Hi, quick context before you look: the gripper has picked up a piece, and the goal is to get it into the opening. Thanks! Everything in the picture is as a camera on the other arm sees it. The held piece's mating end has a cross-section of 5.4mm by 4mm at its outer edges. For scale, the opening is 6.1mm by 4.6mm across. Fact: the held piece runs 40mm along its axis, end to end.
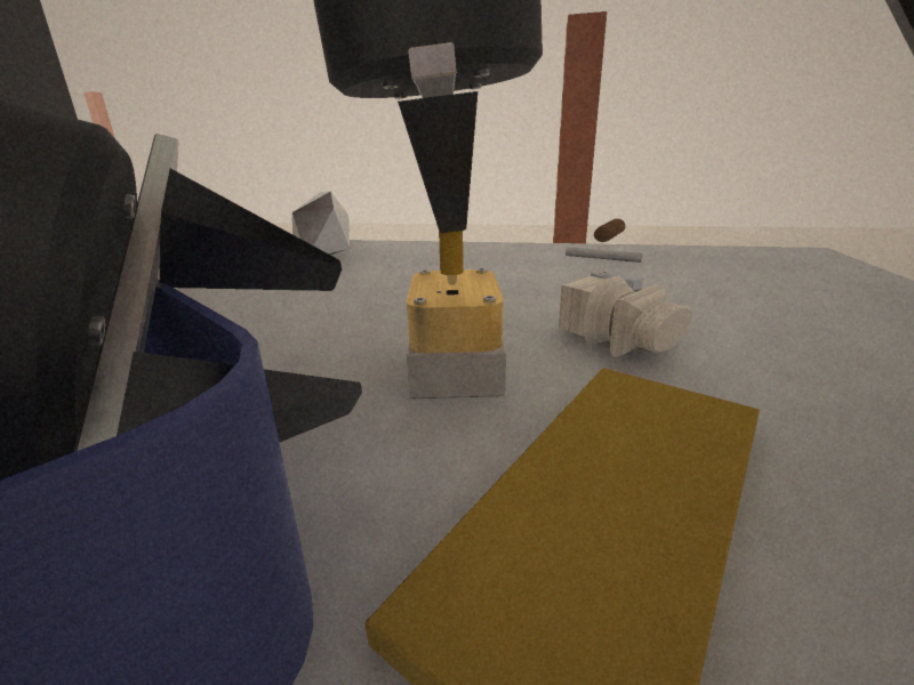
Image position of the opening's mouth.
(452, 292)
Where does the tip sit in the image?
(452, 283)
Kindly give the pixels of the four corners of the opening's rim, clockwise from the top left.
(446, 290), (457, 289), (458, 294), (446, 294)
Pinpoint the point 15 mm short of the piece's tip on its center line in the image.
(451, 246)
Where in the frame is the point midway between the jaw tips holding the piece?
(452, 228)
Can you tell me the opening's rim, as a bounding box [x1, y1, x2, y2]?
[446, 289, 458, 294]
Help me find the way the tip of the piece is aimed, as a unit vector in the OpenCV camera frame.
[0.03, 0.92, 0.39]
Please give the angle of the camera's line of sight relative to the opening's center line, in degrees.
72°
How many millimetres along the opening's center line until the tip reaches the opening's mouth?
4 mm
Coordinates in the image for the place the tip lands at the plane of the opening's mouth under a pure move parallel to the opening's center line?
(452, 292)
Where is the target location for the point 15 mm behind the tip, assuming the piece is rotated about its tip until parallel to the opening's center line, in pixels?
(451, 246)
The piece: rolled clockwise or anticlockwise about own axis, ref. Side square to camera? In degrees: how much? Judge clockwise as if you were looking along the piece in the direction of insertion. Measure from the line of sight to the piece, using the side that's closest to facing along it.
Unclear from this view: probably between 28° clockwise and 13° anticlockwise. A closer look or another angle would help.
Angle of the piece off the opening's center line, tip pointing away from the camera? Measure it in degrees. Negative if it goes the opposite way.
0
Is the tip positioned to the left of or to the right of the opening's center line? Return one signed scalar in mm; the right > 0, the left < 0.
0
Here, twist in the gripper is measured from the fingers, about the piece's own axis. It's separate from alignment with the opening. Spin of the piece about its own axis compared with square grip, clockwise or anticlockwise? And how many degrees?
Unclear from this view: probably between 4° clockwise and 36° anticlockwise. I'd look again from closer, or from another side.
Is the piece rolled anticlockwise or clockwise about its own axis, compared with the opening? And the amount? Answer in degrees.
Hard to tell from this view: probably between 29° clockwise and 11° anticlockwise. I'd look again from closer, or from another side.
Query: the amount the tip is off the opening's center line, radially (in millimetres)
0 mm
